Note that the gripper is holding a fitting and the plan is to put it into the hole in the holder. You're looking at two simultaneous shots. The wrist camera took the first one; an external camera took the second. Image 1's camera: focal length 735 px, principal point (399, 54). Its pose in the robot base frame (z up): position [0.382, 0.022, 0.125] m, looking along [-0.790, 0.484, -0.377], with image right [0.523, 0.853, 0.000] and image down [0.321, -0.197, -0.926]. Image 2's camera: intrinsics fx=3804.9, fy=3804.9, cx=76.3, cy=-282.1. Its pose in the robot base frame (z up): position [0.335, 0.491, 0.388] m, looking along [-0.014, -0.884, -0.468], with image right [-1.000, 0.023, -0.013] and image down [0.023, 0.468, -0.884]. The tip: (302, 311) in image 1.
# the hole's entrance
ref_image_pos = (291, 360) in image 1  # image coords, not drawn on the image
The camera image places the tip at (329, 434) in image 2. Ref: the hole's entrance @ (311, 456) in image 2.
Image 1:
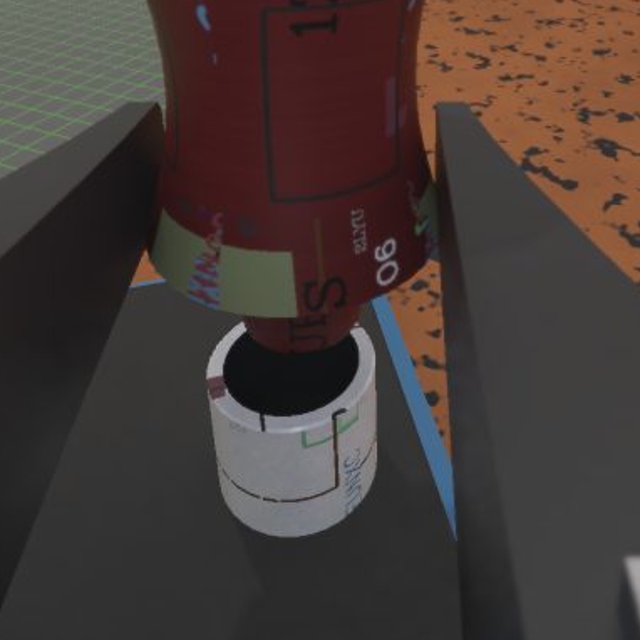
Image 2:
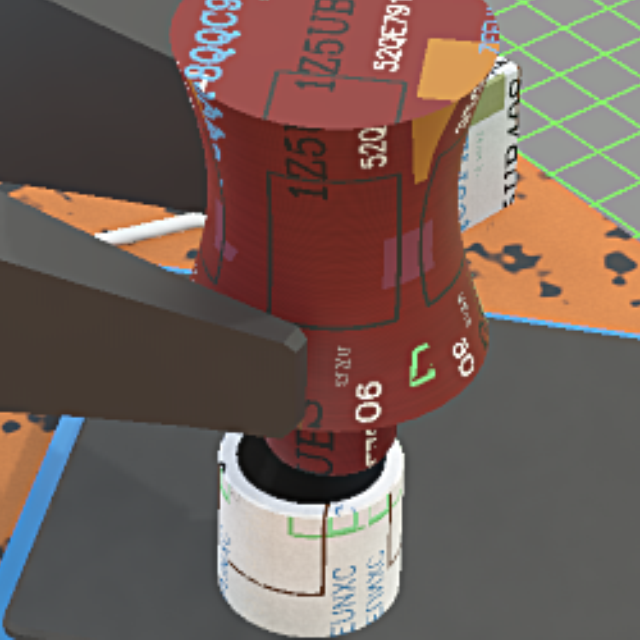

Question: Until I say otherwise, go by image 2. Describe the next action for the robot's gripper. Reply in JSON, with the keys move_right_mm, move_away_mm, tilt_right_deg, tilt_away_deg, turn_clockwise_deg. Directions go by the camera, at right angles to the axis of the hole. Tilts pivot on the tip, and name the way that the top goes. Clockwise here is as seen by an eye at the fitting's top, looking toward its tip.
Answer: {"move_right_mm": -2.6, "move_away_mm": 3.0, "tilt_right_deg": 1, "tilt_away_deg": 1, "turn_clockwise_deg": 0}
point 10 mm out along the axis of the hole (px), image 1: (288, 310)
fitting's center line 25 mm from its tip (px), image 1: (297, 178)
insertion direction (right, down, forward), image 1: [0.00, 0.93, 0.38]
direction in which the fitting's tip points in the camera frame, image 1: [-0.02, 0.93, 0.38]
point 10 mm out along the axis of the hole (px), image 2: (312, 400)
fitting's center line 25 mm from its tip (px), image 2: (331, 294)
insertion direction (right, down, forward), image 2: [0.01, 0.88, 0.47]
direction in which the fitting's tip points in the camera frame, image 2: [0.02, 0.88, 0.48]
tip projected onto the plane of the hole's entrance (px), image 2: (329, 469)
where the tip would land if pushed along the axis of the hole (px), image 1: (304, 343)
